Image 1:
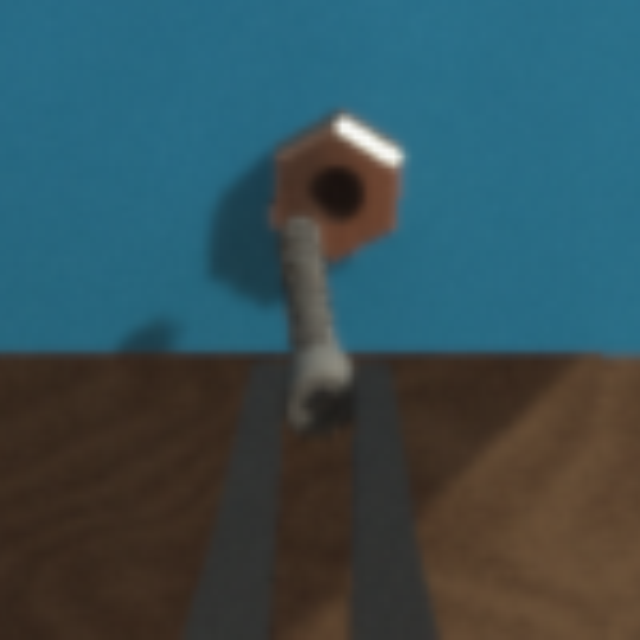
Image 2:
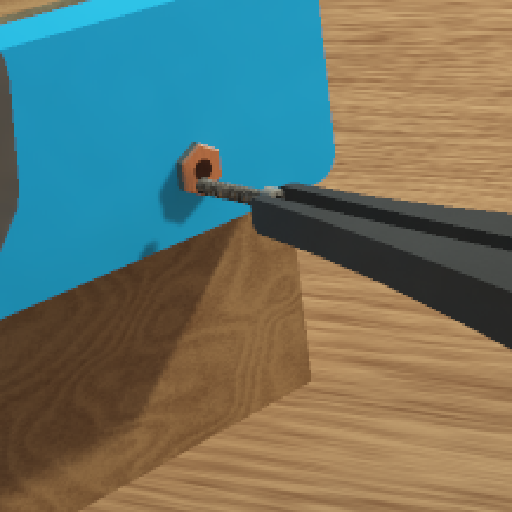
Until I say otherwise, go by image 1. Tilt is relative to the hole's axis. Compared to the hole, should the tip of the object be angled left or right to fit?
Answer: Right.
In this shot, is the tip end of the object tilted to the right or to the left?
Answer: It's tilted to the left.
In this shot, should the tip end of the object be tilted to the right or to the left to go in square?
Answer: It should be tilted to the right.
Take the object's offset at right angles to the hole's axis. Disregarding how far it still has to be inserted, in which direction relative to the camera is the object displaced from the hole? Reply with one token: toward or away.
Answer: away
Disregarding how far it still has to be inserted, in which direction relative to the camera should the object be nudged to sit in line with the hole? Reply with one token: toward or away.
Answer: toward
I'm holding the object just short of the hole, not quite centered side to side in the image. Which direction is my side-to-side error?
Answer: Leftward.
